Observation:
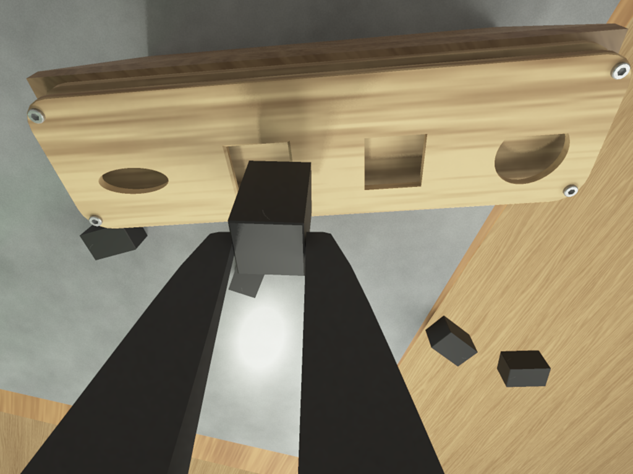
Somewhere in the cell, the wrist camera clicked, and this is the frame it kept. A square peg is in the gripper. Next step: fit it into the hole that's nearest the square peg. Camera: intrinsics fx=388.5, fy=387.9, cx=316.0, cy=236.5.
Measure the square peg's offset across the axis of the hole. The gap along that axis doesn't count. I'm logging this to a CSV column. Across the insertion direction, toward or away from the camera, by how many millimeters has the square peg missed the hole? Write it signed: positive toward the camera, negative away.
3

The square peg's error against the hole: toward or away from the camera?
Toward

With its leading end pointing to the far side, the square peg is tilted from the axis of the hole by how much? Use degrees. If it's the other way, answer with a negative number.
-1

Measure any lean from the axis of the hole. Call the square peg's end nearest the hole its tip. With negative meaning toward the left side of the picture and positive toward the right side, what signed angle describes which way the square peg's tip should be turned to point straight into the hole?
-3°

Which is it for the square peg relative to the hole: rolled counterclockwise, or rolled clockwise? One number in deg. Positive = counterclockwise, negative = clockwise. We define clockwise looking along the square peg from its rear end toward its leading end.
-4

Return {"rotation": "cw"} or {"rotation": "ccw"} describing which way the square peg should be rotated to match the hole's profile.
{"rotation": "ccw"}

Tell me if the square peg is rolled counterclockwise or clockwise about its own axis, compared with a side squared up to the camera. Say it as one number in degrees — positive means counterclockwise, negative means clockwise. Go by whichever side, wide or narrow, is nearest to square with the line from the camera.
13
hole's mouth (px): (261, 172)
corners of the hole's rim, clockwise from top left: (225, 147), (287, 143), (294, 195), (238, 198)
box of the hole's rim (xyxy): [225, 143, 294, 198]
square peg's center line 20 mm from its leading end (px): (274, 222)
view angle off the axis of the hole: 32°
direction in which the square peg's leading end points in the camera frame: [0.05, -0.66, 0.75]

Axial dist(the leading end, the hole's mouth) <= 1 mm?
no
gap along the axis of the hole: 11 mm
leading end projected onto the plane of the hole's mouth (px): (284, 169)
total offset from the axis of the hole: 9 mm
